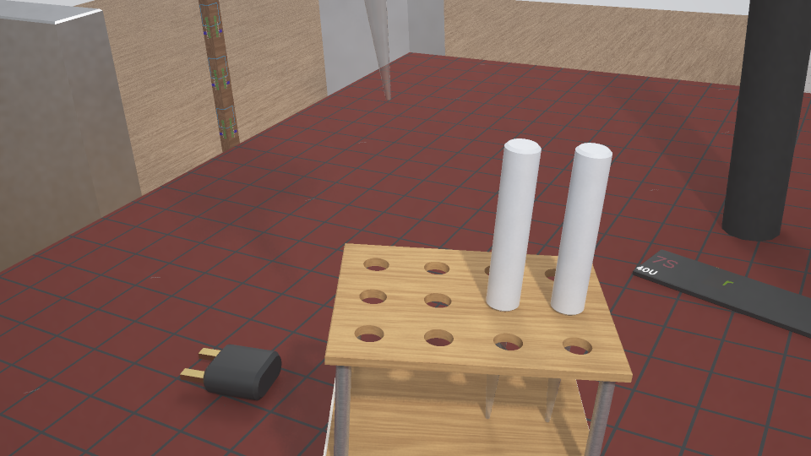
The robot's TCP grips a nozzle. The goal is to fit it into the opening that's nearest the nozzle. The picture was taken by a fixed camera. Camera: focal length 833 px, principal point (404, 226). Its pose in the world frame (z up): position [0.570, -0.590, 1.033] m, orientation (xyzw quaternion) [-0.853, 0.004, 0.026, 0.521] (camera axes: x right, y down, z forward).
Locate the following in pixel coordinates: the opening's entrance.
(376, 264)

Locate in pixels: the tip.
(388, 98)

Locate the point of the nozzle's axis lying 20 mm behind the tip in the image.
(381, 45)

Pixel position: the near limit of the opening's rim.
(376, 270)

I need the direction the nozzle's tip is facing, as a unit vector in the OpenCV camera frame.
[0.10, 0.73, 0.67]

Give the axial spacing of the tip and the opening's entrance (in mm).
65

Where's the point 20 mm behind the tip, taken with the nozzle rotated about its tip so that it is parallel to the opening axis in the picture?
(391, 38)

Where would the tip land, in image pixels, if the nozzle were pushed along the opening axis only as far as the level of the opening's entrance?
(379, 268)

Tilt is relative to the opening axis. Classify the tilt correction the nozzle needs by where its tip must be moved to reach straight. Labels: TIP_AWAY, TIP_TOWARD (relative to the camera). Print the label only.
TIP_TOWARD

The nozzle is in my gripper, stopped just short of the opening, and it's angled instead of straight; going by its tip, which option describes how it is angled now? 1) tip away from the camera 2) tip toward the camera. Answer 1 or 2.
1

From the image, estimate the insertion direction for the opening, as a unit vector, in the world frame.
[-0.11, 0.00, -0.99]

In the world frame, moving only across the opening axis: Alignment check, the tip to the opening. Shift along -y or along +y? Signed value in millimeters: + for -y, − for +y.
-3

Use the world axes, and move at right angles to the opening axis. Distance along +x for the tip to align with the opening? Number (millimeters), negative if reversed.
-1

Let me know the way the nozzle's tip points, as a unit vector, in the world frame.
[0.05, 0.27, -0.96]

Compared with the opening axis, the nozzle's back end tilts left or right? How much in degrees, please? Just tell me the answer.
9° left

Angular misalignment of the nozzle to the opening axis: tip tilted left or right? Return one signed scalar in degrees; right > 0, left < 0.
9

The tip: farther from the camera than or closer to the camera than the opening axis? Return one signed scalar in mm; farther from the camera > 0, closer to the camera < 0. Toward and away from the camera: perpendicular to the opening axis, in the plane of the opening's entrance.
-3

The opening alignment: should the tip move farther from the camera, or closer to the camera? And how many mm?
3 mm farther
